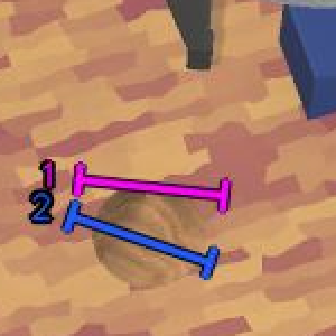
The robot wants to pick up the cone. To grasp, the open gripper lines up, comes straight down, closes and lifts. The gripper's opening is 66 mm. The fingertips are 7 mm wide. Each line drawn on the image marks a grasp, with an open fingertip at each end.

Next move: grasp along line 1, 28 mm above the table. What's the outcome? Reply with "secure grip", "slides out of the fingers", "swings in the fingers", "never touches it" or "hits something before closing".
slides out of the fingers
